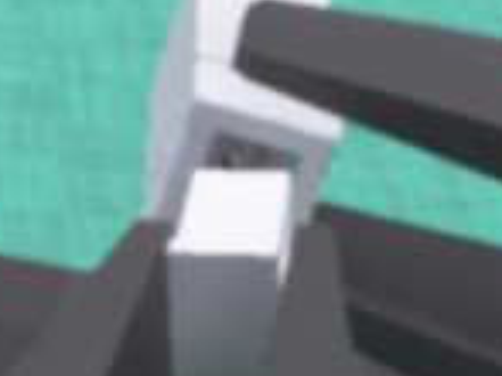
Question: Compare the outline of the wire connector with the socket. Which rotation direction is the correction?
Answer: Clockwise
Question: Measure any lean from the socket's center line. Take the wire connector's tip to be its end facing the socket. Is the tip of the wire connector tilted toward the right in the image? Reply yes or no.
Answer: yes
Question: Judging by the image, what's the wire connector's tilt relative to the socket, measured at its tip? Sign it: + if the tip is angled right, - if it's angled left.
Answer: 6°
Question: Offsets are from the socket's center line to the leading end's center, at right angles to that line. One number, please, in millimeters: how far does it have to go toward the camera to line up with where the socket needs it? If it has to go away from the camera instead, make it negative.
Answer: -1.4 mm
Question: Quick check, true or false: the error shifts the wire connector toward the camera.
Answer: True
